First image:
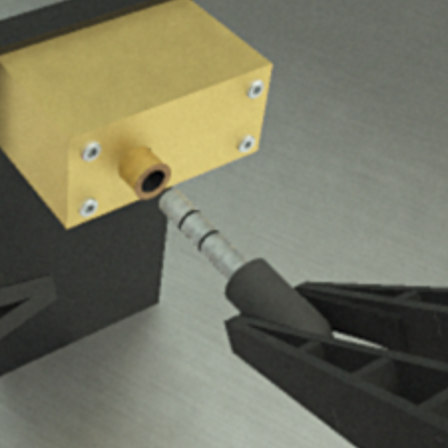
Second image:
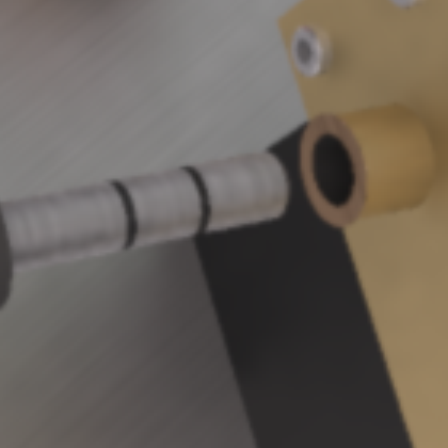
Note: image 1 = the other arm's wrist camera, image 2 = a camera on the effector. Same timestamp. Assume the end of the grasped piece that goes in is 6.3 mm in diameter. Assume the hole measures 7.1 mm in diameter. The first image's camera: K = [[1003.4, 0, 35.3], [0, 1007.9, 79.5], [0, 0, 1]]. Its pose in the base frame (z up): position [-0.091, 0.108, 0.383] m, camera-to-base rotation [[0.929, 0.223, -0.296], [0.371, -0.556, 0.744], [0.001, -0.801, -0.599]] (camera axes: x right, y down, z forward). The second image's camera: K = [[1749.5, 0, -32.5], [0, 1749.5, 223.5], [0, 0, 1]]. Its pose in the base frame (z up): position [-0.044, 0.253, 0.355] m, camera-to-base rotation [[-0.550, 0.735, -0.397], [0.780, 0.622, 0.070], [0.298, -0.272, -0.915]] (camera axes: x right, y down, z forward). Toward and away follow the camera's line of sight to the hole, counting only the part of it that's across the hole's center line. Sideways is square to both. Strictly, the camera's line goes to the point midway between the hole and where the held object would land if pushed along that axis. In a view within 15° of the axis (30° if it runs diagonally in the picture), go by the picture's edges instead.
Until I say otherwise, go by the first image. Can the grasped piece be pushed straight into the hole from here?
Yes. It's lined up and straight, so push it straight in.

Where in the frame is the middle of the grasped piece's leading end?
x=167, y=197

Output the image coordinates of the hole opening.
x=152, y=181

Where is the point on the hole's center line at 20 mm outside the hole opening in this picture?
x=202, y=232

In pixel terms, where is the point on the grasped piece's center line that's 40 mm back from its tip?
x=276, y=310

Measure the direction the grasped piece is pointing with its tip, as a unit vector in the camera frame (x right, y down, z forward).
[-0.49, -0.52, 0.70]

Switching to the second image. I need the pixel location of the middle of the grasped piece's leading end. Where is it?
x=276, y=182

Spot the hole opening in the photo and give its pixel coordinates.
x=333, y=170

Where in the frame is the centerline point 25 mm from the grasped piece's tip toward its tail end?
x=35, y=231

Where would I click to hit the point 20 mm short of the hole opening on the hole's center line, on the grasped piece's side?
x=146, y=207

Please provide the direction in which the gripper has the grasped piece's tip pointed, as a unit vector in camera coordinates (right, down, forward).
[0.92, -0.18, 0.35]

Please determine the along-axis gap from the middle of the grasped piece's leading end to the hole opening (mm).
6.1 mm

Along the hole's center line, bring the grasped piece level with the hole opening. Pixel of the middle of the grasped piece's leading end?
x=331, y=171

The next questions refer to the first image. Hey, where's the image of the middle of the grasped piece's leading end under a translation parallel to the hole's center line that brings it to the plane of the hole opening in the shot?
x=153, y=182

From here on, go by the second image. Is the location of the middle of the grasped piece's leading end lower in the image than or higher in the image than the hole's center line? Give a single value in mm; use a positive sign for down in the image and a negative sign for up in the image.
+0.1
